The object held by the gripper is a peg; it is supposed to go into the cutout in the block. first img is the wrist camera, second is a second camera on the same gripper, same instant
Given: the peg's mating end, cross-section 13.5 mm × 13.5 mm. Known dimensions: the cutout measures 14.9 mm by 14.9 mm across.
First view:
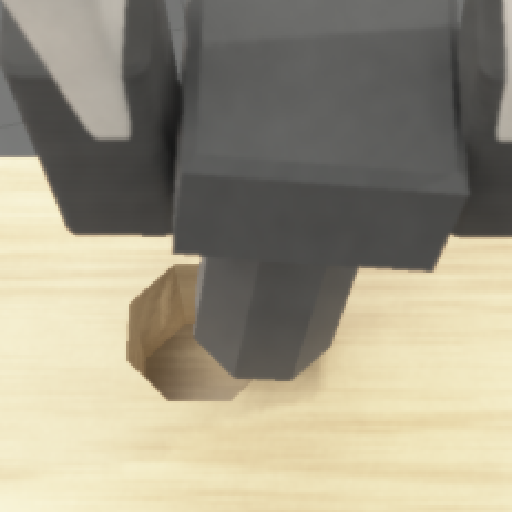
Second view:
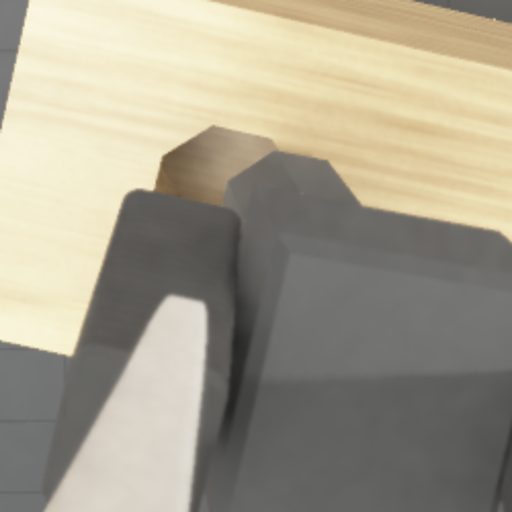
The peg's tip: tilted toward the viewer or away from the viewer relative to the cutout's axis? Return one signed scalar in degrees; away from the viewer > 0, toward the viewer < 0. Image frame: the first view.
-3
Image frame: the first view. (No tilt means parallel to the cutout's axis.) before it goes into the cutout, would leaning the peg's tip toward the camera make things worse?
yes
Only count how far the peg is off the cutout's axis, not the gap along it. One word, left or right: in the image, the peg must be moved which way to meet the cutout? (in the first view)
left
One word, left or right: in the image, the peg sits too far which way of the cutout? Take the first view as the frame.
right
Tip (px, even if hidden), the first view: (262, 320)
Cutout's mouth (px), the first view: (201, 331)
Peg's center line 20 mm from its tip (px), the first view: (287, 219)
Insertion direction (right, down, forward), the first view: [-0.02, 0.39, 0.92]
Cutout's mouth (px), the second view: (225, 200)
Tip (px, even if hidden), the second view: (285, 217)
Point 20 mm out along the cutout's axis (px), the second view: (218, 274)
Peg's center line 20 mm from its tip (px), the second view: (323, 286)
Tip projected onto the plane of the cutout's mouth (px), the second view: (284, 210)
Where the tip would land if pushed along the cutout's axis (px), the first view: (263, 328)
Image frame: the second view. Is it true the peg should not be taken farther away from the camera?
Yes
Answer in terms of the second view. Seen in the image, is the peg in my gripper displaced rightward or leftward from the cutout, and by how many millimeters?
Rightward, 6.1 mm
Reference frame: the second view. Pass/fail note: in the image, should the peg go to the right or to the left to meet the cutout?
To the left
